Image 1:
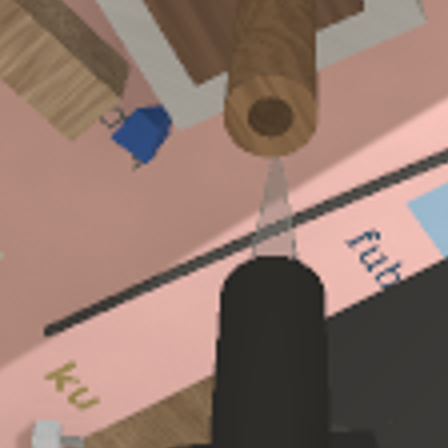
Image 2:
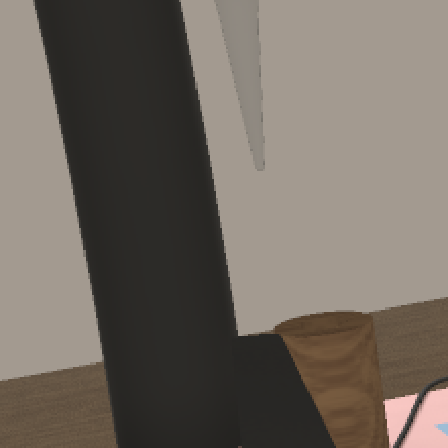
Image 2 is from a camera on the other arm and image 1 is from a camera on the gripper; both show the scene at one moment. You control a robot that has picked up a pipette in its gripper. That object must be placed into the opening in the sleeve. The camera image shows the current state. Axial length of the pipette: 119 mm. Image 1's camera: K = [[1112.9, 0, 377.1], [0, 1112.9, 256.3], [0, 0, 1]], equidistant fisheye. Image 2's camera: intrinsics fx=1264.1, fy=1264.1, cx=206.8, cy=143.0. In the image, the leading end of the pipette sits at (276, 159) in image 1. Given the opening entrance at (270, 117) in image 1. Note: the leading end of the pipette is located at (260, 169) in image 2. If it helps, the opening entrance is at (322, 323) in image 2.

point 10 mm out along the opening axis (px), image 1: (269, 137)
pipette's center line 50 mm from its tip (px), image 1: (272, 309)
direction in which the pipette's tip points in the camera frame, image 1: [-0.06, -0.60, 0.80]
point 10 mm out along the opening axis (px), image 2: (317, 282)
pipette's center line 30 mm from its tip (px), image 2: (242, 45)
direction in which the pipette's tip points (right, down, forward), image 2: [0.14, 0.99, 0.08]
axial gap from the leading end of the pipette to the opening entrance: 0.0377 m
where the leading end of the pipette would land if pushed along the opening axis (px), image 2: (281, 322)
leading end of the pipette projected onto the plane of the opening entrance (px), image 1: (279, 77)

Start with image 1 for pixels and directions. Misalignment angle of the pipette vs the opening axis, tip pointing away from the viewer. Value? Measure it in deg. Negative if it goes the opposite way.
0

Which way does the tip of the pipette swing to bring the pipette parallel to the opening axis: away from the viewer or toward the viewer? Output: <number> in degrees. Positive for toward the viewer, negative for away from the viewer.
0

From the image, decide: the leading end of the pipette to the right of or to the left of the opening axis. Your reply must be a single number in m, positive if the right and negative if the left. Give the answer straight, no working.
0.0018

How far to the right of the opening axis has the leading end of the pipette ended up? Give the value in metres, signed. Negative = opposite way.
0.0018

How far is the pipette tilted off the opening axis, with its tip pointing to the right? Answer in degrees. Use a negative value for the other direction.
0

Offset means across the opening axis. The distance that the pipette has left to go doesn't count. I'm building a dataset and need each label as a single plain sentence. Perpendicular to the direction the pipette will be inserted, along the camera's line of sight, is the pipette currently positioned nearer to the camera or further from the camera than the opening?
It is positioned nearer to the camera.

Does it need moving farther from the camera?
Yes.

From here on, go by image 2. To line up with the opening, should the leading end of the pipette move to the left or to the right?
right

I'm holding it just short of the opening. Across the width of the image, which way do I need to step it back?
To the right.
